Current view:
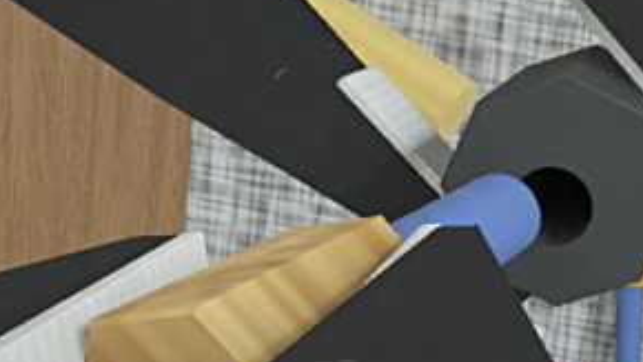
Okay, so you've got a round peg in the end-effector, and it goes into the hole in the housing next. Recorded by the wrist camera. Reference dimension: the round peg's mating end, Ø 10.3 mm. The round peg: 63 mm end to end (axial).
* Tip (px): [500, 214]
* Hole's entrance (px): [552, 206]
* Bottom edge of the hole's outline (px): [554, 245]
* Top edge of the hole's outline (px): [549, 166]
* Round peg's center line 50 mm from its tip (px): [275, 352]

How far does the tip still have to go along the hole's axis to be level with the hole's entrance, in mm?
Can't tell exactly when looking along the axis: about 0 to 12 mm. A side view would help.
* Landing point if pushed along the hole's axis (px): [507, 205]
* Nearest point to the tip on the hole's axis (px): [546, 215]

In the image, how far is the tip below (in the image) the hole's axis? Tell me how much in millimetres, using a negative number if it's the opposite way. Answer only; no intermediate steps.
0

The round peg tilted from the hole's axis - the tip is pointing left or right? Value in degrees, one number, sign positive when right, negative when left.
12

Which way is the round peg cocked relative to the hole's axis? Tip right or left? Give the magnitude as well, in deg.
Right, 12 deg

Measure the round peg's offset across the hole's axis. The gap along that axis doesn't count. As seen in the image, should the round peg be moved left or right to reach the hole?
Right

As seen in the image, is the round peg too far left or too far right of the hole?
Too far left
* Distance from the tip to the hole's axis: 6 mm
